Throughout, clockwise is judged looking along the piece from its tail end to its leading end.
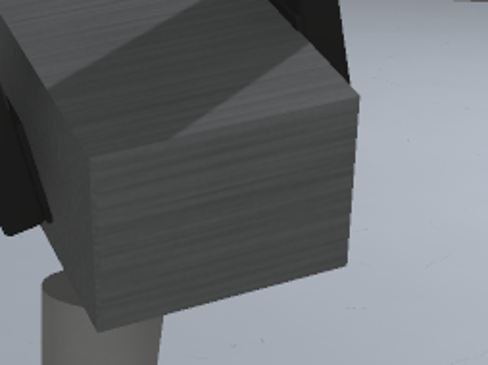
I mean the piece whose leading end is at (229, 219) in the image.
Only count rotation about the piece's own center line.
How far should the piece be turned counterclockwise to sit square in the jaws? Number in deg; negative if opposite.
-11
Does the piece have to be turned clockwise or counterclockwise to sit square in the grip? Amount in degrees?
11° clockwise
